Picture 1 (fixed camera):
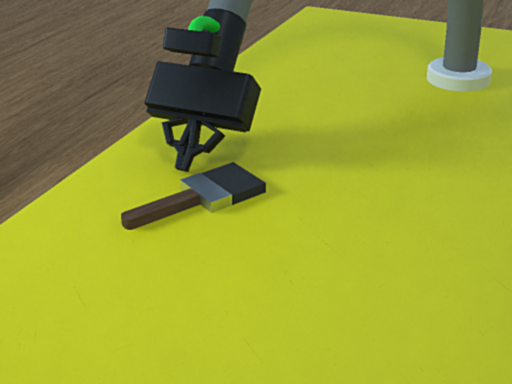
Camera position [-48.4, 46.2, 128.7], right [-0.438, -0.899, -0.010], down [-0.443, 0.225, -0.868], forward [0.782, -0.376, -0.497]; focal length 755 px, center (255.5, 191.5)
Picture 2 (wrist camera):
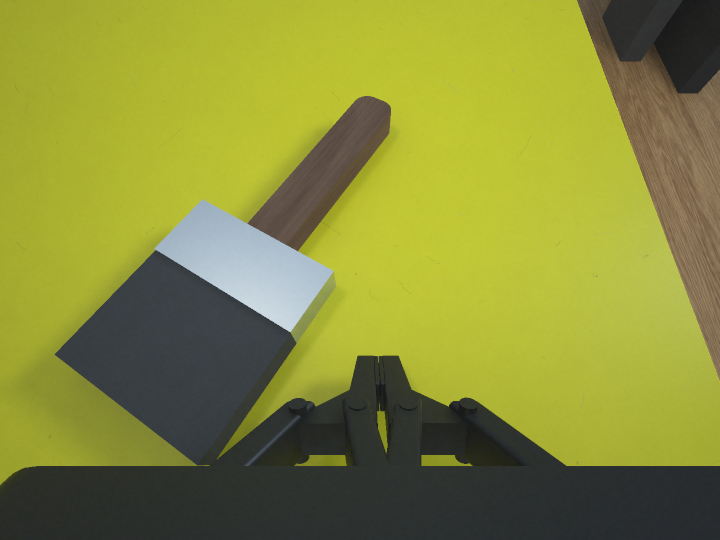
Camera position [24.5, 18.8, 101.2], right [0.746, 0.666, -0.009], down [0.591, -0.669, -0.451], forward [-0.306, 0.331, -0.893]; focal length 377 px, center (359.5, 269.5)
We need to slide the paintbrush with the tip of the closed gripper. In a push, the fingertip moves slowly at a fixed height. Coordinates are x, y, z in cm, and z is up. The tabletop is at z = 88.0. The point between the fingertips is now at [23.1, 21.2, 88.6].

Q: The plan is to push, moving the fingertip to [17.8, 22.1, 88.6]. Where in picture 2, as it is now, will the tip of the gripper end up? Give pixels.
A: [289, 257]

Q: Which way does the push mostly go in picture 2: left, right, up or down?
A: up

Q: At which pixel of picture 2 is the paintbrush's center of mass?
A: [252, 262]

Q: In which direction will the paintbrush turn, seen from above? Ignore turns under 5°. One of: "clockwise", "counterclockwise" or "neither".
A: counterclockwise

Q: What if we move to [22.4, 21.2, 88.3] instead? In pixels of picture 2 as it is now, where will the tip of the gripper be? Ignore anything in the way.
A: [362, 356]

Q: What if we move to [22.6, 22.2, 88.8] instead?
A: [386, 333]

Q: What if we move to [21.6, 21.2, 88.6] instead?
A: [344, 338]

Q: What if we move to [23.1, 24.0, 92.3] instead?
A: [452, 258]
